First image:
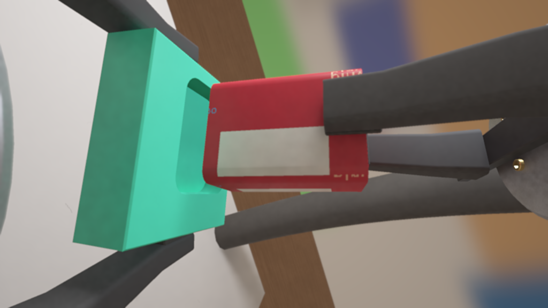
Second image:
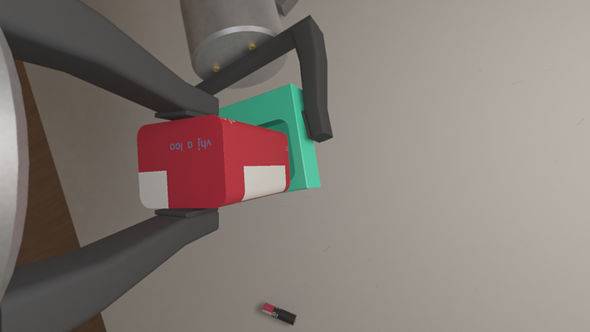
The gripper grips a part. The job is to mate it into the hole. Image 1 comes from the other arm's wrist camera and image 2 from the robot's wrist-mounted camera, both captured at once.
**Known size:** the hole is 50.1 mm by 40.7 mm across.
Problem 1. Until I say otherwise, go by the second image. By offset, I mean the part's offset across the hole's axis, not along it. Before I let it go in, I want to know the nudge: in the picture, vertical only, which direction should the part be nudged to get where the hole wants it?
Up
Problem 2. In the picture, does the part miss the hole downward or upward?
It misses downward in the picture.
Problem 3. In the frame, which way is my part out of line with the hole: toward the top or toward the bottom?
bottom
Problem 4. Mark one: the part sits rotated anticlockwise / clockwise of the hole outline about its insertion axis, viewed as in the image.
clockwise
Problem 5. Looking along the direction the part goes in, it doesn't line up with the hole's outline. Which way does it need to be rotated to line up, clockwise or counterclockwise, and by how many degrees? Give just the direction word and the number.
counterclockwise 7.1
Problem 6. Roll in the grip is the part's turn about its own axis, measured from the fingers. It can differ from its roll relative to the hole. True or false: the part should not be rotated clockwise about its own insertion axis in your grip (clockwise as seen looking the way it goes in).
False
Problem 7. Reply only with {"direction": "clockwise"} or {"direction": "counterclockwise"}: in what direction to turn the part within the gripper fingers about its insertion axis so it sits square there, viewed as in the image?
{"direction": "clockwise"}
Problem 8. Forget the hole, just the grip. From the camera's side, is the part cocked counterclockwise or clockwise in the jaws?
counterclockwise
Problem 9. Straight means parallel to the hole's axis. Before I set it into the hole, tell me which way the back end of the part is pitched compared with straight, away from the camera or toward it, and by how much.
Toward the camera by 5.0°
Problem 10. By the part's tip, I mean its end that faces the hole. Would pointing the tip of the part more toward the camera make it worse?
No
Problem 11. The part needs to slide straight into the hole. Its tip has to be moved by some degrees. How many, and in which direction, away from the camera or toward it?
5.0 degrees, toward the camera.
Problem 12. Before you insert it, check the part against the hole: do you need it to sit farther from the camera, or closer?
Farther
